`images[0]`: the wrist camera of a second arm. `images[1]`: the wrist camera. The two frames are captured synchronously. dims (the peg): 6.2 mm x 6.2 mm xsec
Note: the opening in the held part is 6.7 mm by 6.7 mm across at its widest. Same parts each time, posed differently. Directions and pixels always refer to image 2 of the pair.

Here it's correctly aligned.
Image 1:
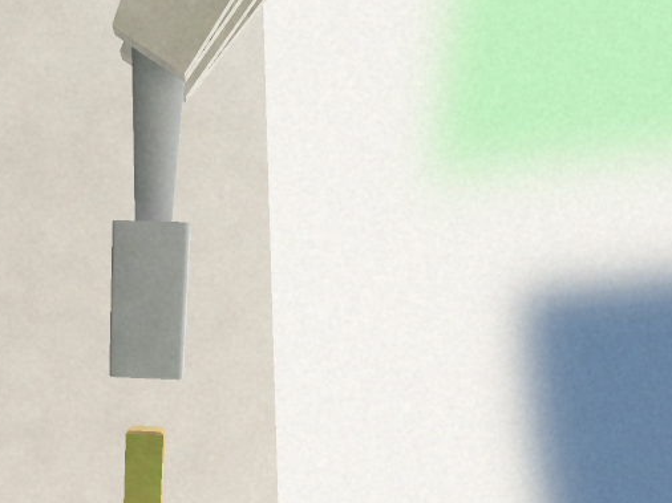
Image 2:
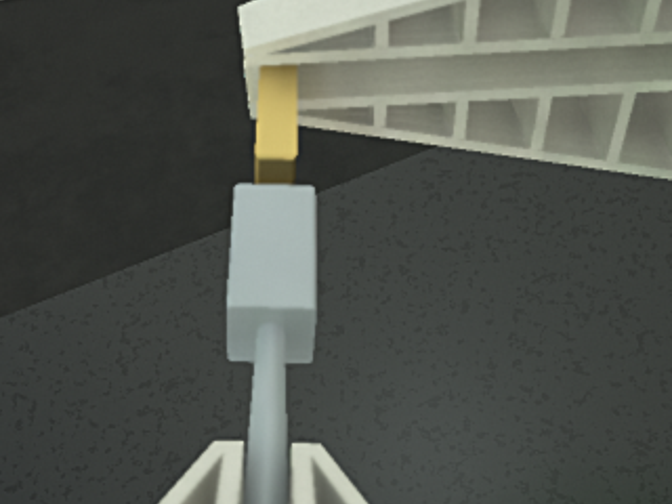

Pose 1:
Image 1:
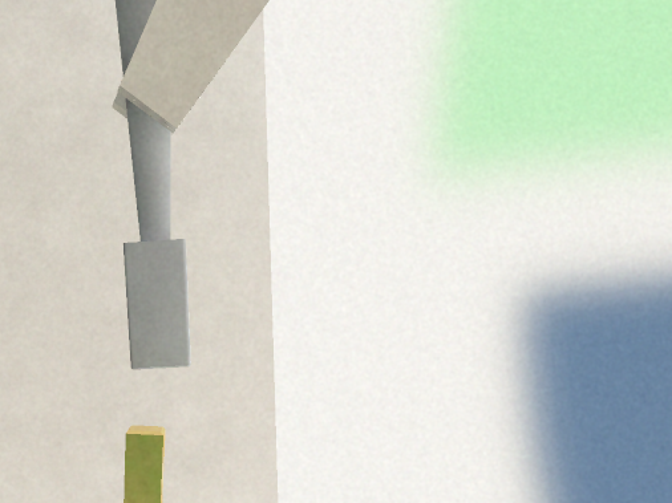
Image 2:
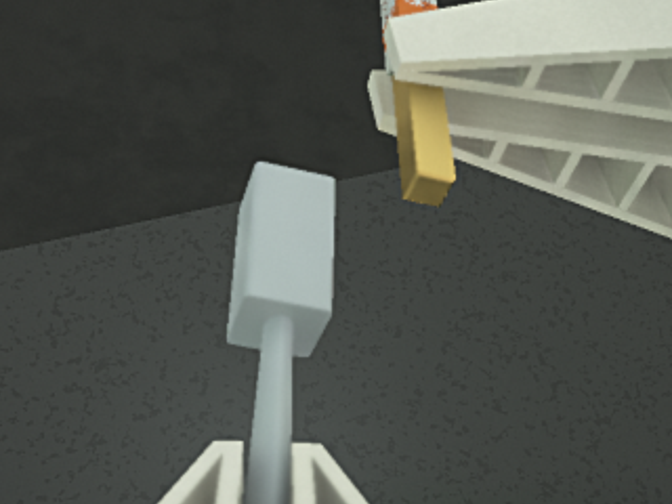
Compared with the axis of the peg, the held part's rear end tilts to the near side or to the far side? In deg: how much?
5 degrees to the far side
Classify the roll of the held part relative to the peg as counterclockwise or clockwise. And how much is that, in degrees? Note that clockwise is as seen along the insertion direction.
1 degree counterclockwise
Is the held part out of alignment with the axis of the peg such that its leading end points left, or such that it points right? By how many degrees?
2 degrees right
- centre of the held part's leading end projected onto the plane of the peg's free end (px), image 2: (287, 154)
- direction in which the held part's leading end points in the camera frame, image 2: [0.06, -0.82, 0.56]
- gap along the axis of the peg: 8.6 mm

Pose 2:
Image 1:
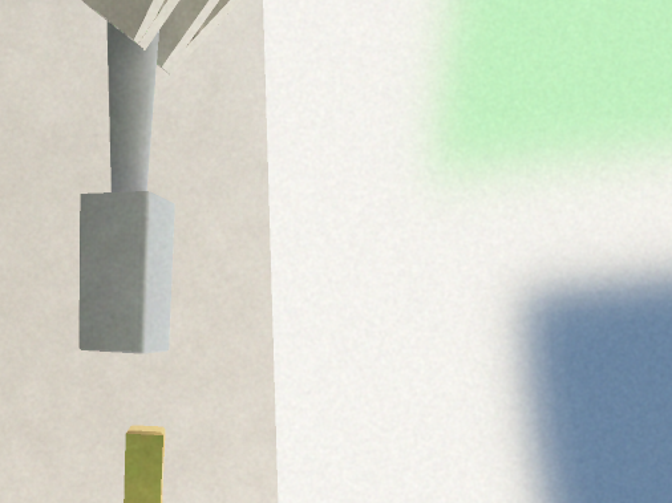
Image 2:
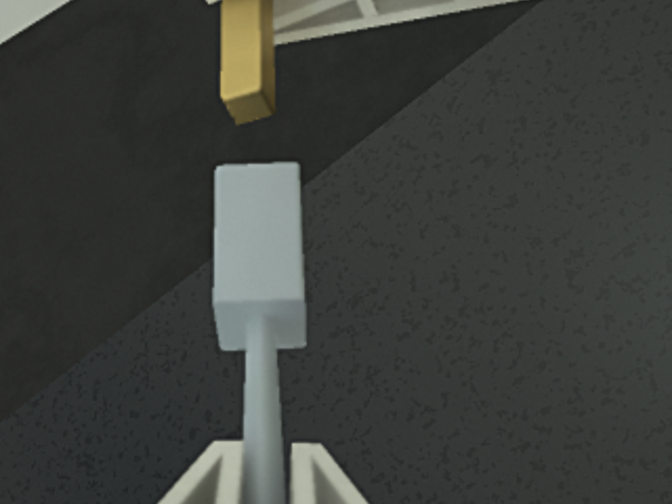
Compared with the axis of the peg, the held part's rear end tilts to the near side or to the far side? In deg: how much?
0 degrees
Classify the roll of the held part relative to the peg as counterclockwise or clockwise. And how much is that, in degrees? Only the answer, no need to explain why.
18 degrees clockwise
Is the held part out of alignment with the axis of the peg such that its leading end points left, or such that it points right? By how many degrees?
0 degrees
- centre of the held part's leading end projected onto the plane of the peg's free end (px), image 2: (258, 125)
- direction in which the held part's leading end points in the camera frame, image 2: [-0.01, -0.84, 0.55]
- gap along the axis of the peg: 12.6 mm

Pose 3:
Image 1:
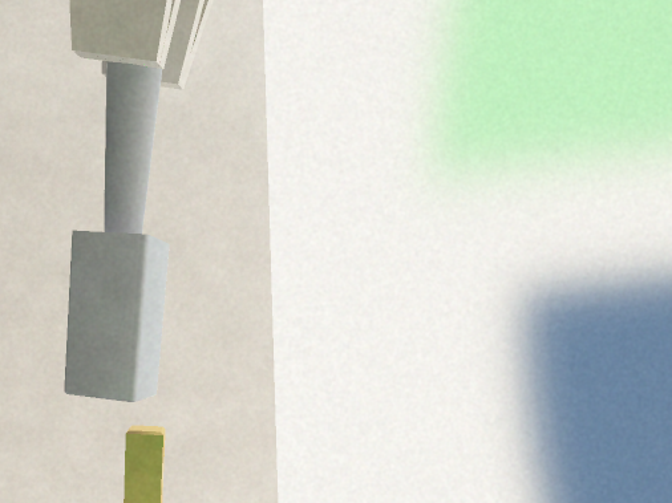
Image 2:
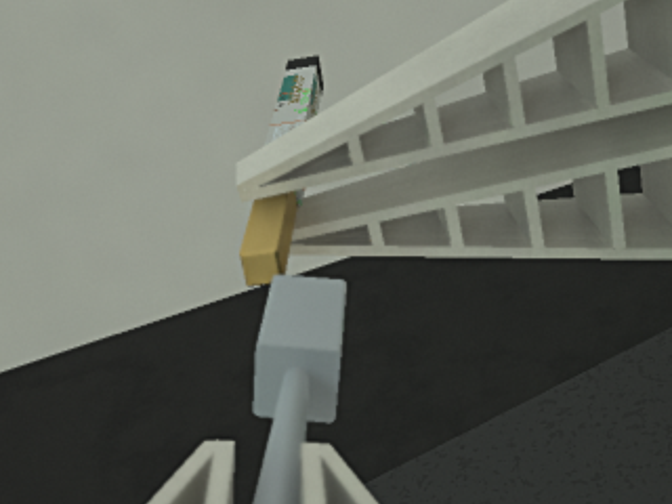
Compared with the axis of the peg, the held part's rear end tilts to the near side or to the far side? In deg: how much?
3 degrees to the near side
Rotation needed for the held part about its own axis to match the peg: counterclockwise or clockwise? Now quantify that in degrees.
13 degrees counterclockwise
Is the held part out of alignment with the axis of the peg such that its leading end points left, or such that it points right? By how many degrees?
1 degree right
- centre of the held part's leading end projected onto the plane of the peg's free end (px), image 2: (310, 290)
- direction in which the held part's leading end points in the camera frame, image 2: [0.11, -0.46, 0.88]
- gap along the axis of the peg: 6.2 mm
